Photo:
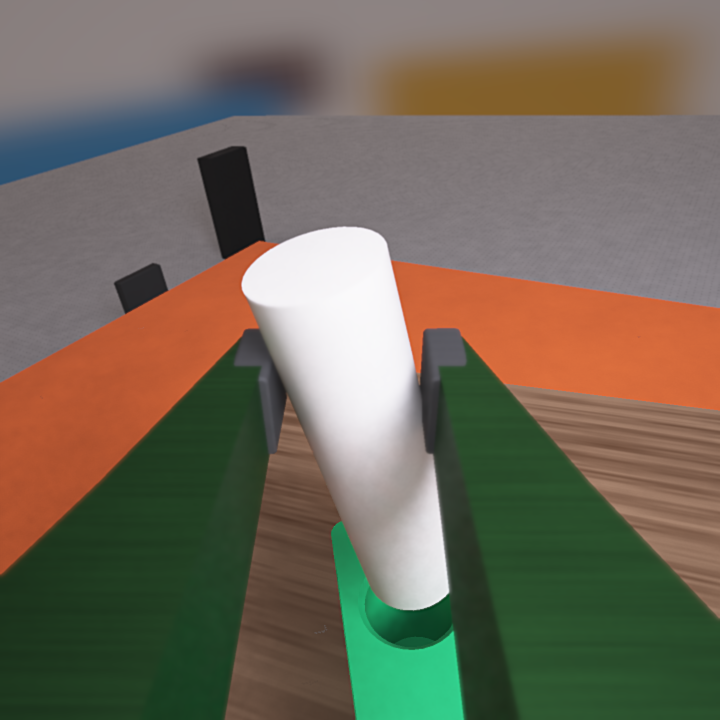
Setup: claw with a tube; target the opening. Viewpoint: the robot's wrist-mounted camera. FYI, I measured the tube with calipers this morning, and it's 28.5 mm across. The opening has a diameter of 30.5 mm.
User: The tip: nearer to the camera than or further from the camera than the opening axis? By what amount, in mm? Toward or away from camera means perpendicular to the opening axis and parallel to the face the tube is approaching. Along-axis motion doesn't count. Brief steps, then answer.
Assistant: Tip at (412, 565), opening at (410, 598)
Gap along the axis ≈ 20.7 mm
Pushed straight in, it lands at (416, 606)
Its miss has a component of 9.1 px nearer to the camera
Scale that way ≈ 2.8 px/mm
Offset = 9.1 / 2.8 = 3.2 mm
So: Nearer, 3.2 mm
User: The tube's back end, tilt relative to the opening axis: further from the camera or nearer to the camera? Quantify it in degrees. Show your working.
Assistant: Tip at (412, 565)
50 mm back along its center line: (377, 456)
If it were straight, that would be at (402, 440)
The difference has a component of 12.3 px nearer to the camera
At about 2.68 px/mm, that's 12.3 / 2.68 = 4.6 mm
Its back end leans asin(4.6 / 50) = 5° that way, so its tip points further from the camera
So: Nearer, 5 deg
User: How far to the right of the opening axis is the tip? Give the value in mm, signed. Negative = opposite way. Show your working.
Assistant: Tip at (412, 565), opening at (410, 598)
Gap along the axis ≈ 20.7 mm
Pushed straight in, it lands at (416, 606)
Its miss has a component of 5.2 px to the right
Scale that way ≈ 3.08 px/mm
Offset = 5.2 / 3.08 = 1.7 mm
So: 1.7
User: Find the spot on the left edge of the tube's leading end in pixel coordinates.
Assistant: (371, 571)
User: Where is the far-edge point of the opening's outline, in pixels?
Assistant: (407, 559)
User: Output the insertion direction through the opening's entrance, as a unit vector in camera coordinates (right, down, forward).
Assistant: [0.10, 0.84, 0.53]
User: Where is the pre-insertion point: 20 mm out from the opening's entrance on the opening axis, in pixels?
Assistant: (406, 558)
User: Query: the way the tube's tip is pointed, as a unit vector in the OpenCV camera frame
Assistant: [0.23, 0.77, 0.60]
